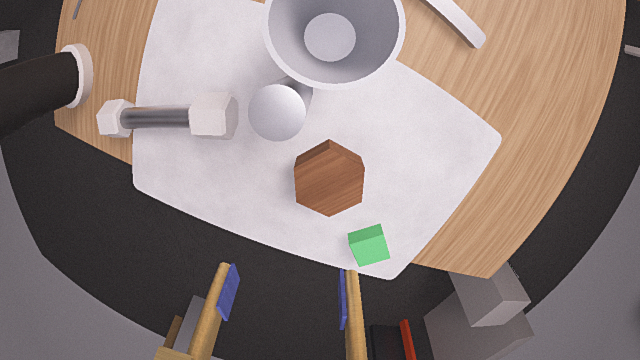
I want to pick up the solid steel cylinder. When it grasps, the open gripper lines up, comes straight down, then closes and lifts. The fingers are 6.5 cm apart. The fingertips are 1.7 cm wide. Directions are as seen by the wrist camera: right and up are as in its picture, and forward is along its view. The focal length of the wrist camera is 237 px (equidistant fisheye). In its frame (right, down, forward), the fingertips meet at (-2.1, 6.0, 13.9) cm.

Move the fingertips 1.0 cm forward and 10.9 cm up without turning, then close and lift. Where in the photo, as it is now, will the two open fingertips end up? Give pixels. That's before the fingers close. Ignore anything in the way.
(241, 106) and (337, 105)

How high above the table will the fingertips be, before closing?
6.8 cm

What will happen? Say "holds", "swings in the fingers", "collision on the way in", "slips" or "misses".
holds
